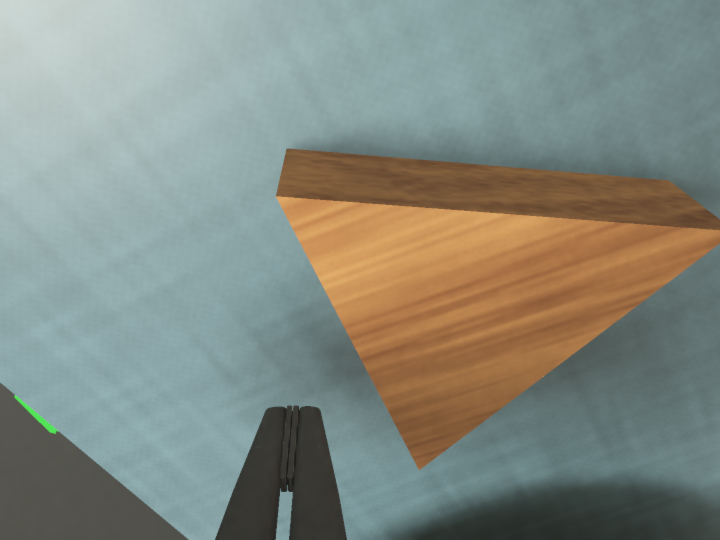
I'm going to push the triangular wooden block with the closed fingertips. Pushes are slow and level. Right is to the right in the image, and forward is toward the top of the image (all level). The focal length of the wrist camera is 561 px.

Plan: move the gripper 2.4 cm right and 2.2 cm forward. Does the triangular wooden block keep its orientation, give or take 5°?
Yes.
